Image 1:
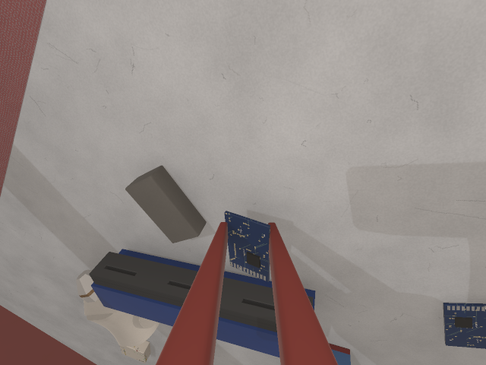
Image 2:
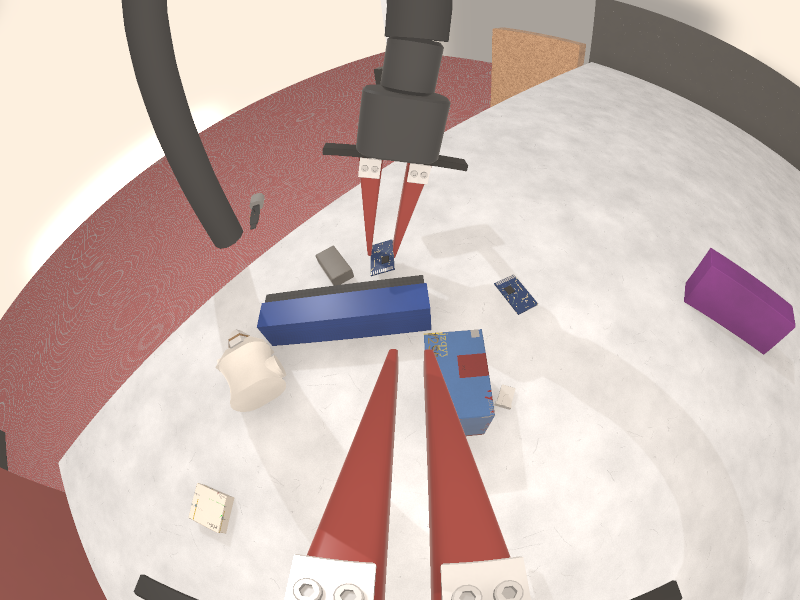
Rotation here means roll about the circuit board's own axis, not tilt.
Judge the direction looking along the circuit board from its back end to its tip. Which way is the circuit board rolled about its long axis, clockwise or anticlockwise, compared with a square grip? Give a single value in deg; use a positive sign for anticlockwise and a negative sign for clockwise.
-27

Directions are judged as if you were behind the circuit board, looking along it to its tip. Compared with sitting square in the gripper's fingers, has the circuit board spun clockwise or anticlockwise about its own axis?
Clockwise

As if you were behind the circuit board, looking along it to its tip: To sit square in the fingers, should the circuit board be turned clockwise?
No

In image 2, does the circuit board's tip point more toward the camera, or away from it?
Toward

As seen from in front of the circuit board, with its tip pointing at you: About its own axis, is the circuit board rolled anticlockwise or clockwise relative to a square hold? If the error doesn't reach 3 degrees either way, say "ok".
Anticlockwise
